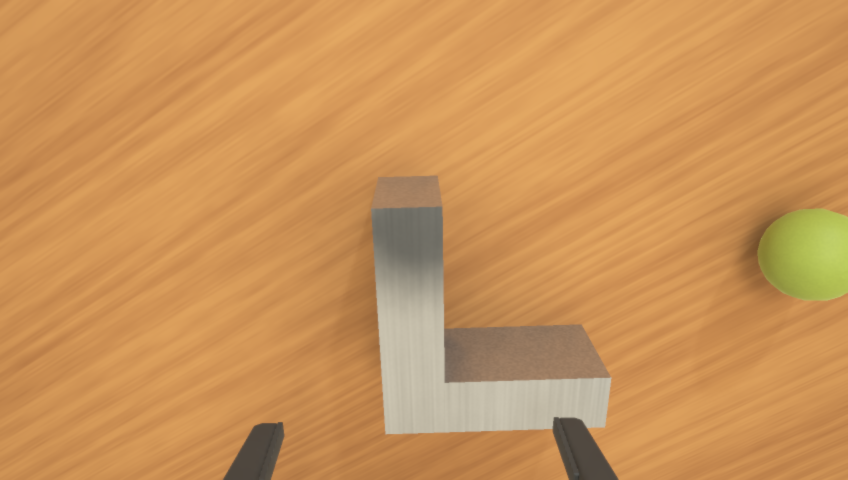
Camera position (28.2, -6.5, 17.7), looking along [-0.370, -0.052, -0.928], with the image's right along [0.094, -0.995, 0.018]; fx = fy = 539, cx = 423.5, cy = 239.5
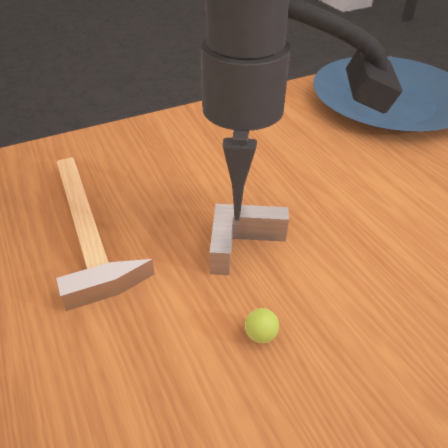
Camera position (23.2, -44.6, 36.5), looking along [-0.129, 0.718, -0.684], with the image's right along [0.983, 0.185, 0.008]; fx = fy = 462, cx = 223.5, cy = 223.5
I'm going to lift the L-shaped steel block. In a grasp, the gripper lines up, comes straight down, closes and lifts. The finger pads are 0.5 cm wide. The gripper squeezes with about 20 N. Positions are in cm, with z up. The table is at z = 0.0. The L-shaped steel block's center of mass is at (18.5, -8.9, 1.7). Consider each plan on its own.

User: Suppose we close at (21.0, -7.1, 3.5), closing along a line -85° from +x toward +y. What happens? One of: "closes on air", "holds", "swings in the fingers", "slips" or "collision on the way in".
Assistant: closes on air

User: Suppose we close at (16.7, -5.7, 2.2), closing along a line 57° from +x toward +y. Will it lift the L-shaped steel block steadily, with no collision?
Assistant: No

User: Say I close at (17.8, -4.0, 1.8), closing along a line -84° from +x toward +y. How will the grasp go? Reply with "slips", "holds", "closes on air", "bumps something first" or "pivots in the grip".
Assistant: bumps something first
